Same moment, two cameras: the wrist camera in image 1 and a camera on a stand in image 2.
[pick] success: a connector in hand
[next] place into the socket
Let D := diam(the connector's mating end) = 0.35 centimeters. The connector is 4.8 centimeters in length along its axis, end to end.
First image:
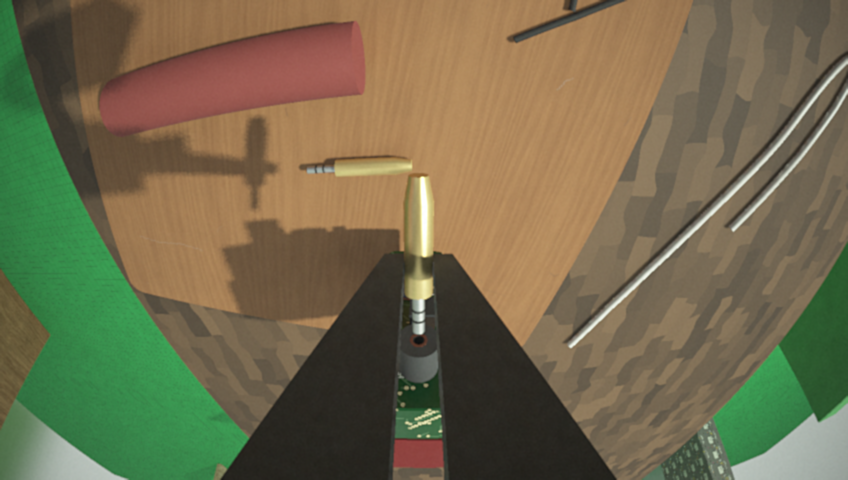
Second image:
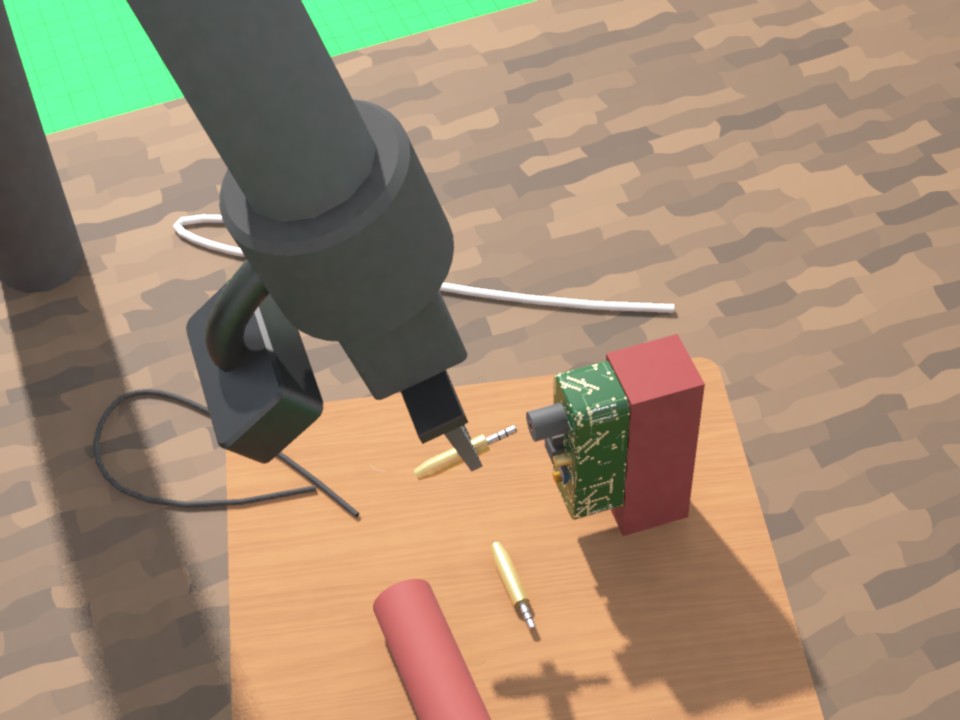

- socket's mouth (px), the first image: [418, 340]
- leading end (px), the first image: [418, 332]
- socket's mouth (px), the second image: [530, 426]
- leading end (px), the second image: [516, 428]
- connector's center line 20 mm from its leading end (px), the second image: [474, 448]
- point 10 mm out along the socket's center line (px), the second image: [509, 433]
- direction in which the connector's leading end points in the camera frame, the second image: [0.91, -0.42, -0.02]
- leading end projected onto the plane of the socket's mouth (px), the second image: [531, 424]
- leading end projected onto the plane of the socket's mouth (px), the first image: [418, 345]

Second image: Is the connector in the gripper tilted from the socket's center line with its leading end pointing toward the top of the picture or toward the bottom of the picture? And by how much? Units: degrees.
9 deg up

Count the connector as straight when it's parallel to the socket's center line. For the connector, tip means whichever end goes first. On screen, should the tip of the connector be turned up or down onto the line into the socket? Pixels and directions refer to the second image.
down

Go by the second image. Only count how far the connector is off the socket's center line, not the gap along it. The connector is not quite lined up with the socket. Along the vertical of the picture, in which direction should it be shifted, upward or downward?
Downward

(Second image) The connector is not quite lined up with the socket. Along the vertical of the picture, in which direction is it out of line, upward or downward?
Upward

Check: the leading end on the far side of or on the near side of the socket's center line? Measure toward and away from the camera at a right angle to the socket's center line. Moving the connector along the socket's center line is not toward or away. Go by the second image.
near side

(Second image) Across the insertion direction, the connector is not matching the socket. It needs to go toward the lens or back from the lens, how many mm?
Back from the lens, 2 mm.

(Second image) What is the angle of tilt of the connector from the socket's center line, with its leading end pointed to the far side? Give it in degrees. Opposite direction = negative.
-12

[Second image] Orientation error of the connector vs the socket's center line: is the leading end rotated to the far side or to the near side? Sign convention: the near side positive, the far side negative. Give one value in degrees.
12
